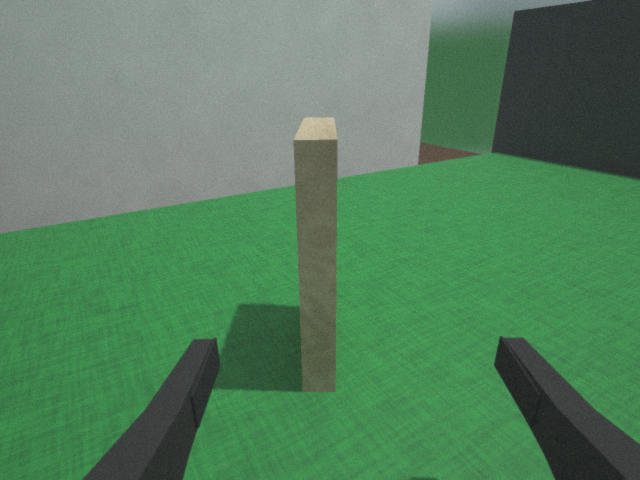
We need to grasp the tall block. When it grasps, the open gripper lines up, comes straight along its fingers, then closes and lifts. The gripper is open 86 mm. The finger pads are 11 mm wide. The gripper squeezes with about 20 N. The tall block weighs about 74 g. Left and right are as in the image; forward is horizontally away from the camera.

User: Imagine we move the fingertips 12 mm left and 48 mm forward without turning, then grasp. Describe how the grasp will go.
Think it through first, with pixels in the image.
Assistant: Open fingertips: (218, 277) and (422, 275)
Their height above the table: 58 mm
Way in: clear.
The fingers overlap it by 6 mm from their tips.
Width at the pads: 14 mm
Once gripped, the pads press on it head-on.
Weight: about 74 g
Center of mass: (319, 248)
The pads can hold that.
Answer: It's held firmly, and lifts cleanly.
